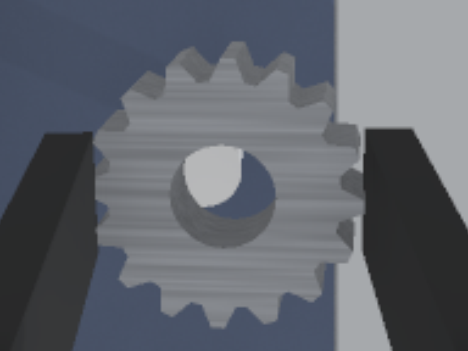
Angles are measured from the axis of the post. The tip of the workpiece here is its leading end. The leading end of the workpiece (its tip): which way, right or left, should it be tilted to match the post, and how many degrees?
Left, 6°

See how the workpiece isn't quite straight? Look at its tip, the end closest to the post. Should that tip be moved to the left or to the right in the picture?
Left

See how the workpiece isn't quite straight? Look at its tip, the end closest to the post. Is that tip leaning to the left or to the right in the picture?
Right

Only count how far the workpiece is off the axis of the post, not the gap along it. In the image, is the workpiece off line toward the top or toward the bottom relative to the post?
Toward the top

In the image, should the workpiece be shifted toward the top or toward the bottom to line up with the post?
Toward the bottom

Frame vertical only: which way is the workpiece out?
Toward the top

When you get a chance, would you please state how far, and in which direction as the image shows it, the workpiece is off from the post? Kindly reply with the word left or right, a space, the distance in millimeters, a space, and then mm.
right 5 mm

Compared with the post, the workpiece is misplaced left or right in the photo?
Right

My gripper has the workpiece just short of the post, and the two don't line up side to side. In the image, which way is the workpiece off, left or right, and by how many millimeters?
Right, 5 mm
